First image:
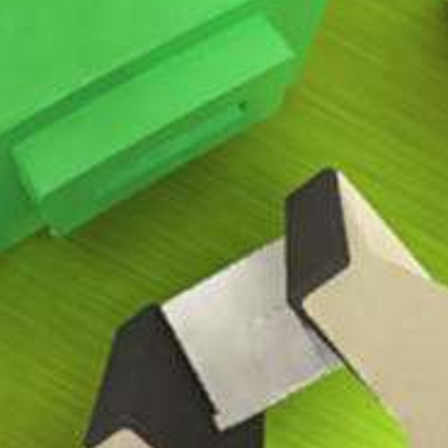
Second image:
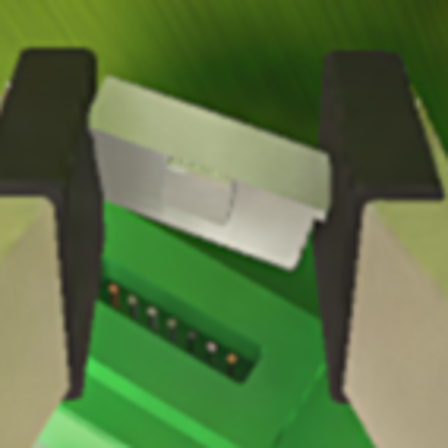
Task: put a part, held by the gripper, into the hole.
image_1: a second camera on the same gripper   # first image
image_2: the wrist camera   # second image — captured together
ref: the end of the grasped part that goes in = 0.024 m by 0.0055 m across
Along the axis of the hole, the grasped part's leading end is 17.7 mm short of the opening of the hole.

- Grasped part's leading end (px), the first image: (238, 266)
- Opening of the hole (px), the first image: (170, 148)
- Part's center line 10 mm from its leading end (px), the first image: (272, 327)
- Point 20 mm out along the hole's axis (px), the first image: (250, 270)
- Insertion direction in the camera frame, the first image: [-0.54, -0.84, 0.06]
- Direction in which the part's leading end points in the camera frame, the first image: [-0.48, -0.87, 0.13]
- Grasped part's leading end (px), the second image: (202, 213)
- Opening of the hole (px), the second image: (171, 319)
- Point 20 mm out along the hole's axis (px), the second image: (171, 252)
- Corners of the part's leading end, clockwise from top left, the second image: (114, 157), (308, 228), (293, 270), (96, 197)
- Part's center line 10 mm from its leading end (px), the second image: (208, 178)
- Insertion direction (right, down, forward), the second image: [-0.01, 0.48, 0.88]
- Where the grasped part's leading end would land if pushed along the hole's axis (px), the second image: (199, 275)
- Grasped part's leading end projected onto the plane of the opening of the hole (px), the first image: (171, 164)
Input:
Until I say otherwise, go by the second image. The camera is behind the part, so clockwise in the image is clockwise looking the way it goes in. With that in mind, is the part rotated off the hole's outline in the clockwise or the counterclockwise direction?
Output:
It's rotated off in the counterclockwise direction.
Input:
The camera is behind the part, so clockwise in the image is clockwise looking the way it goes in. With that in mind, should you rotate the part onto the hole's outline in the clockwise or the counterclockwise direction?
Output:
Rotate it in the clockwise direction.
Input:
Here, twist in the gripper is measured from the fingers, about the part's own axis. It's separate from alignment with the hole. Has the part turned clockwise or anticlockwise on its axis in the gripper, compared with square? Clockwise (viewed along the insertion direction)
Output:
Clockwise
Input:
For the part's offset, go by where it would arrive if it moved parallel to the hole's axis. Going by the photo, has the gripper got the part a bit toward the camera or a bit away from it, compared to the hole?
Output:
A bit away from the camera, 6.2 mm.
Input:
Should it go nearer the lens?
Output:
Yes
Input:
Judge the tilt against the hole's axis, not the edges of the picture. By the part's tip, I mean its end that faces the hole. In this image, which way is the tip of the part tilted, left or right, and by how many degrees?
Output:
Left, 2 degrees
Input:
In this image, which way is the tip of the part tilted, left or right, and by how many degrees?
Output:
Left, 2 degrees
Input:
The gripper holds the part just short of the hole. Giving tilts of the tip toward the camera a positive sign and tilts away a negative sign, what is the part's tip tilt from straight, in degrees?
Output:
-5°
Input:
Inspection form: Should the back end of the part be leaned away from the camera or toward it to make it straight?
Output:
The back end should be leaned 5° away from the camera.
